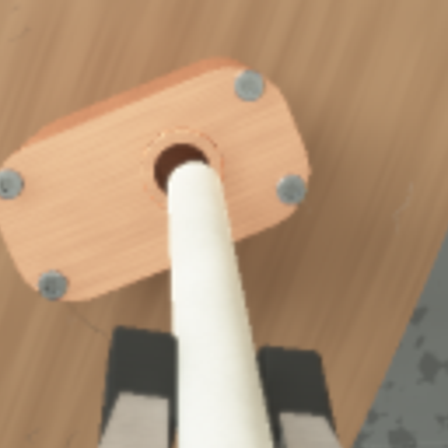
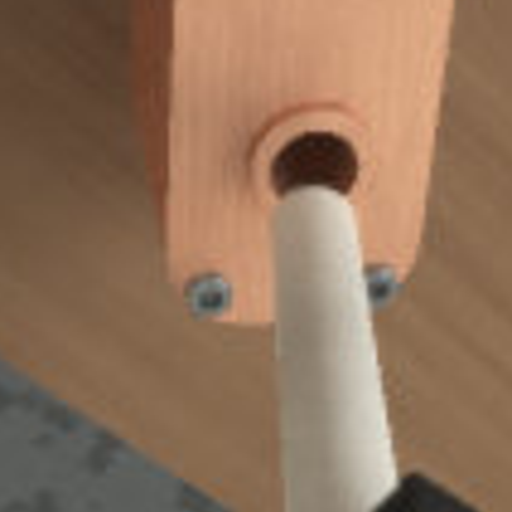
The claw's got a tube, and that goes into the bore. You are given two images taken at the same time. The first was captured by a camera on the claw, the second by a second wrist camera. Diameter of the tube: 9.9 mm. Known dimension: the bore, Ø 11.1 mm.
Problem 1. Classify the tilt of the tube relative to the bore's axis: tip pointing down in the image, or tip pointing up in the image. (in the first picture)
up
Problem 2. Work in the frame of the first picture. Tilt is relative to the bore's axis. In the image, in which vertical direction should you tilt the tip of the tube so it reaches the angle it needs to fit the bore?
Down
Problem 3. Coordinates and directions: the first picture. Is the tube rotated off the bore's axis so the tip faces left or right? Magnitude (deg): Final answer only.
left, 0.9°
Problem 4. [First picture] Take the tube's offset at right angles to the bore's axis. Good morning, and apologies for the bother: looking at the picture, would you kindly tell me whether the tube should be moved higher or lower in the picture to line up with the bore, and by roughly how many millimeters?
Higher, by 1.5 mm
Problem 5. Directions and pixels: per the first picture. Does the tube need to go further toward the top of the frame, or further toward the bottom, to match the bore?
Further toward the top
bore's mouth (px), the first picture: x=182, y=171
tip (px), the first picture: x=194, y=188
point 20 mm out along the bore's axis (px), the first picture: x=183, y=189
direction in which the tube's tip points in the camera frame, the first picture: [-0.02, -0.18, 0.98]
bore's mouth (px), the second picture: x=314, y=171
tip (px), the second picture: x=312, y=224
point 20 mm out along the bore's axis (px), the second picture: x=352, y=259
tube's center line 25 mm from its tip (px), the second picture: x=324, y=341
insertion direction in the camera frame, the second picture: [-0.29, -0.60, 0.75]
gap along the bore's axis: 10.0 mm
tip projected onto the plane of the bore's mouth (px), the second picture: x=295, y=182
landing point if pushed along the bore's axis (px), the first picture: x=193, y=179
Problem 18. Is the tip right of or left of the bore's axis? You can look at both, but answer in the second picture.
left
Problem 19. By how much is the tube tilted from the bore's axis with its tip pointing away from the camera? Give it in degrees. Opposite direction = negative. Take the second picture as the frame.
6.4
